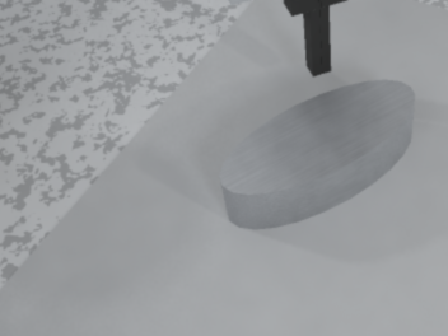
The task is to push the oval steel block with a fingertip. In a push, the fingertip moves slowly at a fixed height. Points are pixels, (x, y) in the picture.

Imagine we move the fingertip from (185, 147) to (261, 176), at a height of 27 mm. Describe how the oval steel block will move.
It slides, and turns counterclockwise by about 20° (seen from above).

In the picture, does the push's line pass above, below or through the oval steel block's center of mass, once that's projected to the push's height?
Below it

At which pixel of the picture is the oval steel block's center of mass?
(322, 151)

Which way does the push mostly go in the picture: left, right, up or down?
right
